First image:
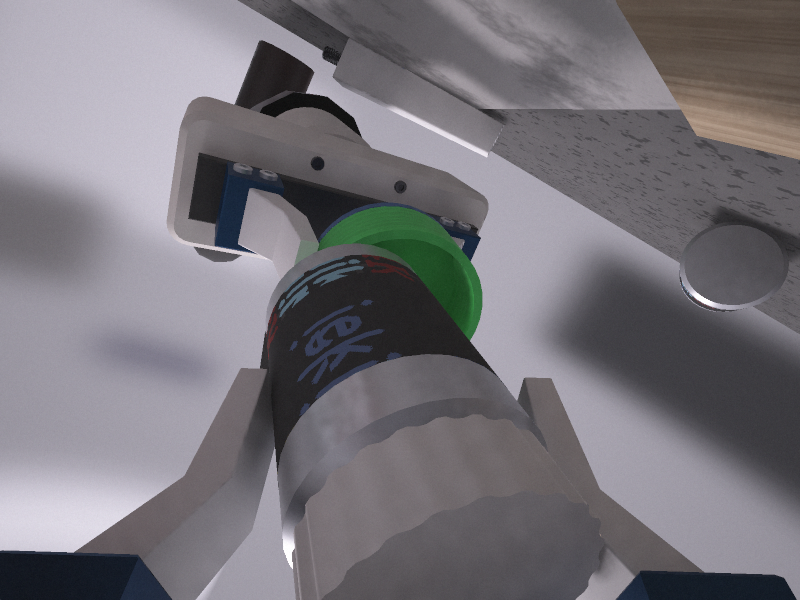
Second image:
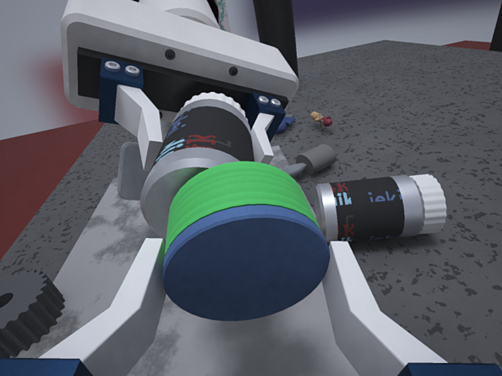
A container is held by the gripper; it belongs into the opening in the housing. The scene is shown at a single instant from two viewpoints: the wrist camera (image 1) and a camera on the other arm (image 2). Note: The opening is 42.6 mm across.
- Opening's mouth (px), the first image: (397, 314)
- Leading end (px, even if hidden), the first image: (348, 316)
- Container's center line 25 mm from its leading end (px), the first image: (371, 373)
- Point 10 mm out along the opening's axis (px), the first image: (404, 334)
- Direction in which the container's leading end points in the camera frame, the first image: [-0.29, -0.45, 0.84]
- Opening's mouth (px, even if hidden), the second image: (239, 219)
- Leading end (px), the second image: (200, 213)
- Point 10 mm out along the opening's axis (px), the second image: (236, 201)
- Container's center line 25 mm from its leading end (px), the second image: (206, 173)
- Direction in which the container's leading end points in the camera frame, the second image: [0.05, 0.58, -0.82]
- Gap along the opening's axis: 2 mm
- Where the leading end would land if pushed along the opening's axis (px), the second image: (200, 217)
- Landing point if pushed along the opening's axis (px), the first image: (347, 311)
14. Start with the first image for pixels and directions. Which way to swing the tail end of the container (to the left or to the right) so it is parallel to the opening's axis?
Left
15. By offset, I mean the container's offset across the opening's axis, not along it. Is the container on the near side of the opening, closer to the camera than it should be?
Yes
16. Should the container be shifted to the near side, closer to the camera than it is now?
No
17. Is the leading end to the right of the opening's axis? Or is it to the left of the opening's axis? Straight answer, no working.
Left
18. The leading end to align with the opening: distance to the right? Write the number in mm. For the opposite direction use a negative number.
13
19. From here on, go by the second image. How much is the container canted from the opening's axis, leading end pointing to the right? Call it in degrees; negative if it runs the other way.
-6
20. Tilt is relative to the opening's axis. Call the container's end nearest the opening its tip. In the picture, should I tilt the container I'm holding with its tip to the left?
No
